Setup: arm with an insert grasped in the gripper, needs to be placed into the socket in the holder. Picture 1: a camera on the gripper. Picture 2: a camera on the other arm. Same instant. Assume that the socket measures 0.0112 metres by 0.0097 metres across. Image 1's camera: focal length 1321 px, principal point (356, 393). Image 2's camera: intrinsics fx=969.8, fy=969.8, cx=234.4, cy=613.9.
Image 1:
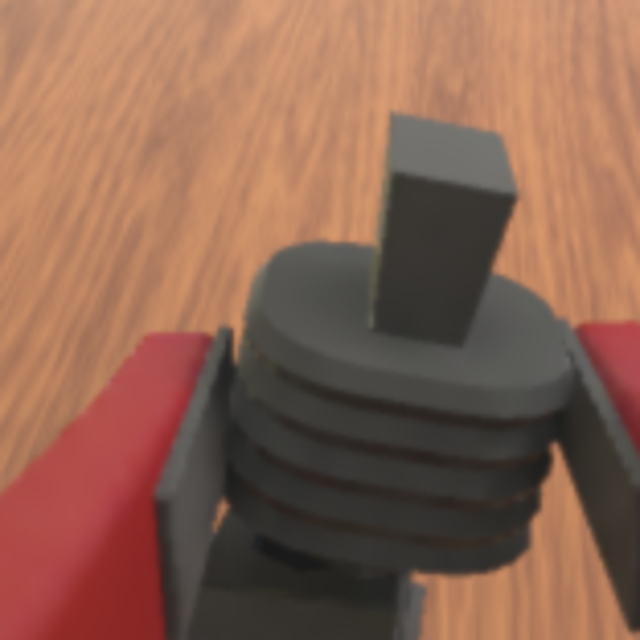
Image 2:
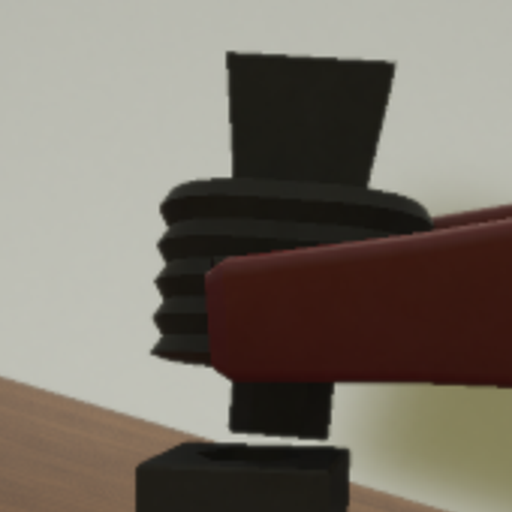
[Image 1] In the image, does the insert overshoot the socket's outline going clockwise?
No.
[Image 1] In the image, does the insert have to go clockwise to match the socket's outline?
Yes.
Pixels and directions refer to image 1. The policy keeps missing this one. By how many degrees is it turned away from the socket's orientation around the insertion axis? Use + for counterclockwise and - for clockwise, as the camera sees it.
7°
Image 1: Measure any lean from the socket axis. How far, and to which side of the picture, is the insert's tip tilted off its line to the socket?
7° to the left
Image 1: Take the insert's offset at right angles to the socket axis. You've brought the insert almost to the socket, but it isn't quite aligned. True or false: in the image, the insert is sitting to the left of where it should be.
False
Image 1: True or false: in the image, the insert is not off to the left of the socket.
True
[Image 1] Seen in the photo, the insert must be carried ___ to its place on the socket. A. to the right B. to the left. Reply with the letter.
B
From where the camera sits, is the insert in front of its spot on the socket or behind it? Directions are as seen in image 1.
in front
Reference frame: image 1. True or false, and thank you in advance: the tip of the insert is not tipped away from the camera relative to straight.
False
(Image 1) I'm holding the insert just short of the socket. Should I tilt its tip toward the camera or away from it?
Toward the camera.
